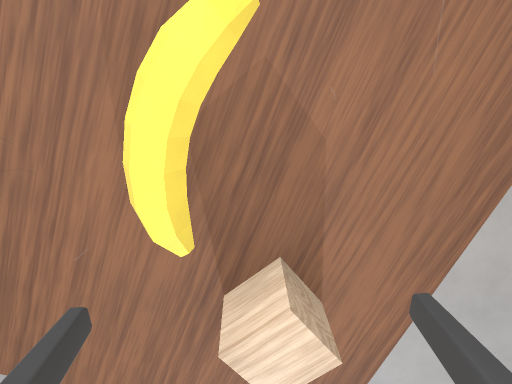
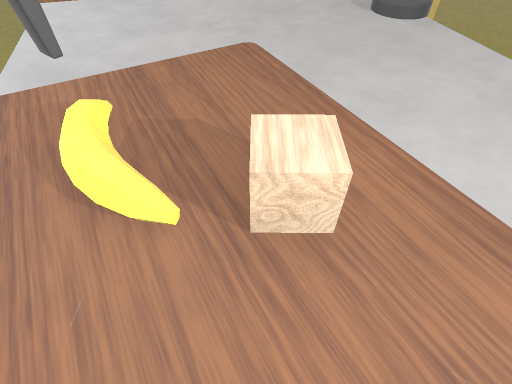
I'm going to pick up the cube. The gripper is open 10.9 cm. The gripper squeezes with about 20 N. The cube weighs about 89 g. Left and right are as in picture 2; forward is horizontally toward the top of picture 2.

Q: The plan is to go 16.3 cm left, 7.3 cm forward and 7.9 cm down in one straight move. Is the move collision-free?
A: Yes
